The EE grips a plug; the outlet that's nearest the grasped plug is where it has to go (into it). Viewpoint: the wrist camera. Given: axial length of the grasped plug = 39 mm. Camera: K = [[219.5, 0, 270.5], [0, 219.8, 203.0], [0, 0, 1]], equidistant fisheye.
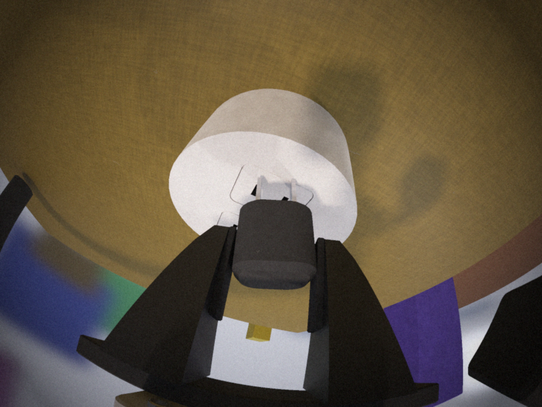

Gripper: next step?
Tilt the plug's back end 8 deg left, pivoting on its tip. Roll it 21 deg clockwise, as seen from its back end. Move the plug 0.001 m left and 0.009 m to the far side. Then push it straight in.
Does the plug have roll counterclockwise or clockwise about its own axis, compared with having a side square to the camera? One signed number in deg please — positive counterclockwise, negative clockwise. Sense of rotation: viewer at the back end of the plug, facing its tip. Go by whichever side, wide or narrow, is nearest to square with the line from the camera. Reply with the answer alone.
-3
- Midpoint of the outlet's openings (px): (269, 196)
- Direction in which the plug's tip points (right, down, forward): [0.03, -0.77, 0.63]
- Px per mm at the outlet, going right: 2.4
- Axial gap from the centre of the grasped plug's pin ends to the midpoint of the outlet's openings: 0.001 m
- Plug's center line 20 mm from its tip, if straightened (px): (266, 224)
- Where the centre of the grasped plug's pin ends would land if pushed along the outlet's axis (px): (276, 181)
